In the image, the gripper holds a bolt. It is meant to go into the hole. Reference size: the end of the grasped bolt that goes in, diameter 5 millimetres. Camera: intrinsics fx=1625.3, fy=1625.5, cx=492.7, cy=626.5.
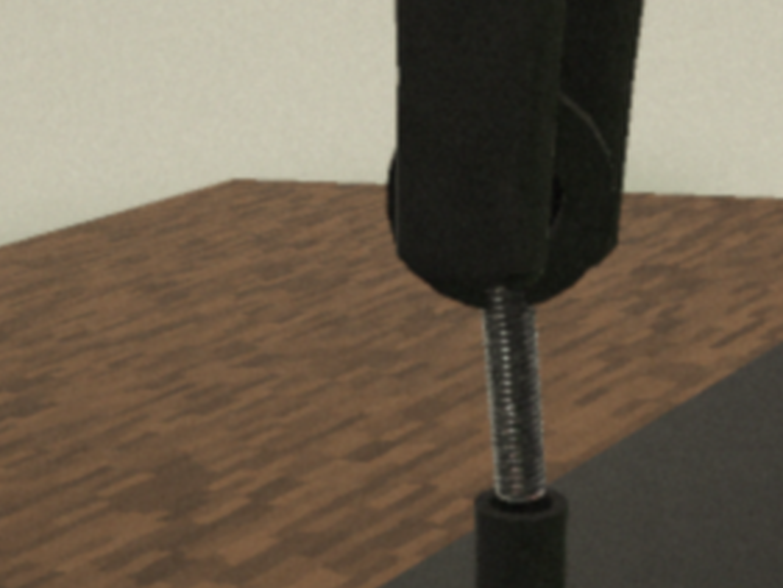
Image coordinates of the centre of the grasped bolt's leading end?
(521, 491)

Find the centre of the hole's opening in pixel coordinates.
(520, 501)

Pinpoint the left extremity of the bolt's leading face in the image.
(495, 492)

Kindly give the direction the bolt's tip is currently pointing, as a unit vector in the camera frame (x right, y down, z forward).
[0.07, 0.84, 0.54]

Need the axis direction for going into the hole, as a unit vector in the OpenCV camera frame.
[0.00, 0.90, 0.44]

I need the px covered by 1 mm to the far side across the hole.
3.9

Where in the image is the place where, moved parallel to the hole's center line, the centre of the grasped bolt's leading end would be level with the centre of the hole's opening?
(521, 501)

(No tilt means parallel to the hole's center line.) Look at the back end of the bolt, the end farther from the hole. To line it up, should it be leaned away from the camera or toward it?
Away

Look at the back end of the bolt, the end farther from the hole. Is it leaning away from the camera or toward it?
Toward it

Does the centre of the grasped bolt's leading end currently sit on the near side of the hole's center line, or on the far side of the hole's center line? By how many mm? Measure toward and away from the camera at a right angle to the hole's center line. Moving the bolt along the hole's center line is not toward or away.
Far side, 0.2 mm

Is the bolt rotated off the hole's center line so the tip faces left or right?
Right

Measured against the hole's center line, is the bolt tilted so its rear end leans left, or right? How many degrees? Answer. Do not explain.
Left, 4 degrees

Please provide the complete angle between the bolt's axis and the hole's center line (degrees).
8 degrees
